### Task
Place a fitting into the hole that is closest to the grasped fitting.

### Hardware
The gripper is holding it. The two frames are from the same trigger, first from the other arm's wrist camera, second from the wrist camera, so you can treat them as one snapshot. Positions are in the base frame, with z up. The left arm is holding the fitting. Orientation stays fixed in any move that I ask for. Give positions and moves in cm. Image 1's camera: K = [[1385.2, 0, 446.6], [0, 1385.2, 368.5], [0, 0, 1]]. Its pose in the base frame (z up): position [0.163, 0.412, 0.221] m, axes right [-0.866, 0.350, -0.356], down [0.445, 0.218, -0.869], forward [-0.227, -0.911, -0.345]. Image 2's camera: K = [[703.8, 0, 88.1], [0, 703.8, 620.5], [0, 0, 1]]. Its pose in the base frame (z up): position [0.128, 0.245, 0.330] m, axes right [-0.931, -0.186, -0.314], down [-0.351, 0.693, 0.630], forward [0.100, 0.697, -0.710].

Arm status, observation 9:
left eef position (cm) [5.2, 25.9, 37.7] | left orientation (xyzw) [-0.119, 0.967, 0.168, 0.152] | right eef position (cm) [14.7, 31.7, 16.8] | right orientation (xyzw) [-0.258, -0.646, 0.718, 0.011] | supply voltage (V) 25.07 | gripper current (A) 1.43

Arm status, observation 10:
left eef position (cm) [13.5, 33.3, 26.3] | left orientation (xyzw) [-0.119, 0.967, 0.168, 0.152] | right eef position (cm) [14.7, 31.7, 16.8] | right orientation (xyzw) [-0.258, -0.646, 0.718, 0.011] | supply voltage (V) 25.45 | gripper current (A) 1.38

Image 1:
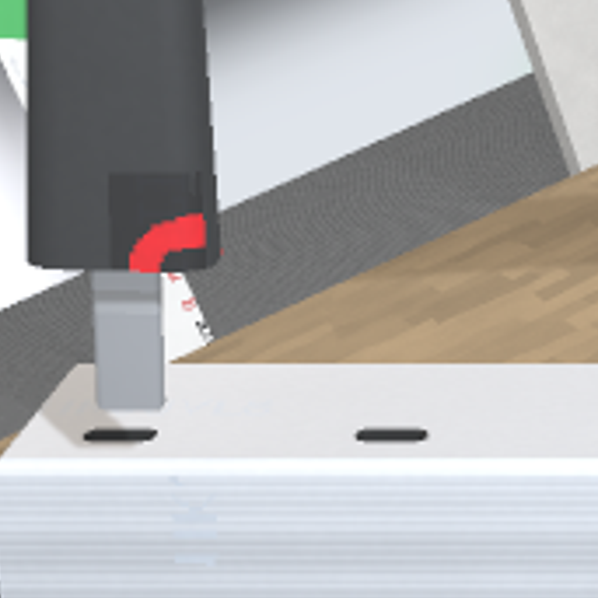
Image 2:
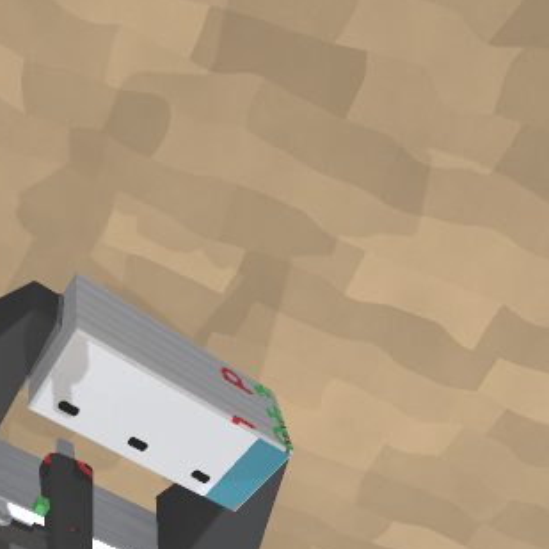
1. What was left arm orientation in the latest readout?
[-0.119, 0.967, 0.168, 0.152]

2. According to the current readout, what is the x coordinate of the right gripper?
14.7 cm
